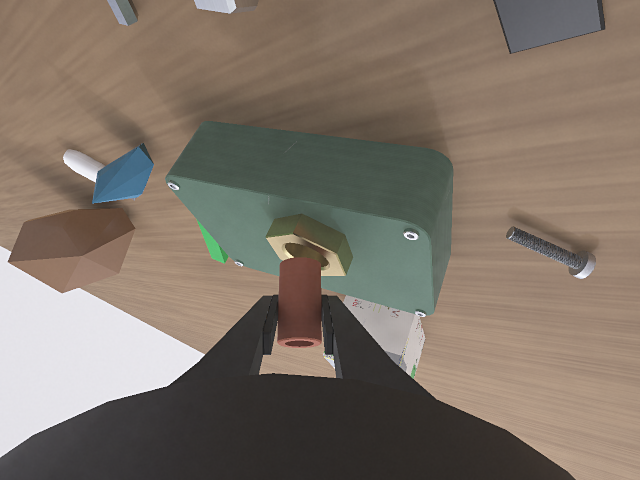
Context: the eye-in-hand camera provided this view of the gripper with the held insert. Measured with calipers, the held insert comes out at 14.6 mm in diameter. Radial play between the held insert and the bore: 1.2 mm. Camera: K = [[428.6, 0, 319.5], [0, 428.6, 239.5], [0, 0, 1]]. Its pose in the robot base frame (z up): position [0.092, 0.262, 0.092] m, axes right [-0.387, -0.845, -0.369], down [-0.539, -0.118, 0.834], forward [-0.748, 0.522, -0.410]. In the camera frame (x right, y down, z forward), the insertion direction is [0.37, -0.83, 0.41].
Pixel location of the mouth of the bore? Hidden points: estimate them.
(305, 257)
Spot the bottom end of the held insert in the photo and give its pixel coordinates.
(300, 265)
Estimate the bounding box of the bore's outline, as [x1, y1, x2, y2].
[283, 244, 327, 269]
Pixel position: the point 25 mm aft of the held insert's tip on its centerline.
(299, 336)
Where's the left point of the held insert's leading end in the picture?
(279, 263)
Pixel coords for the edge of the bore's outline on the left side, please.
(284, 247)
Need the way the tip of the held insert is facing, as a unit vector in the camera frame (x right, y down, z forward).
[-0.01, -0.90, 0.43]
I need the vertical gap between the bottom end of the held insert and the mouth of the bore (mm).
4 mm
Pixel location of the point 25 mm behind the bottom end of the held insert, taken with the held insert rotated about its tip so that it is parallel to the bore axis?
(270, 330)
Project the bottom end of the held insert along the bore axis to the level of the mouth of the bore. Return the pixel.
(304, 255)
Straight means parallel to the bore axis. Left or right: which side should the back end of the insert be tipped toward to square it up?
Left
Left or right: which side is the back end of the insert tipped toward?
Right
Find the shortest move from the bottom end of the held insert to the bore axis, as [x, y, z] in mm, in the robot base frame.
[-1.1, 0.2, 0.0]
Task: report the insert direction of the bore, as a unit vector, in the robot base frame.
[0.00, 0.00, -1.00]
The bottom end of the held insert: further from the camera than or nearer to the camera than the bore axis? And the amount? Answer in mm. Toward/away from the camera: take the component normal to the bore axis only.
nearer, 1 mm
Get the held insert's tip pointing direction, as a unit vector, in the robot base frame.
[0.17, 0.34, -0.93]
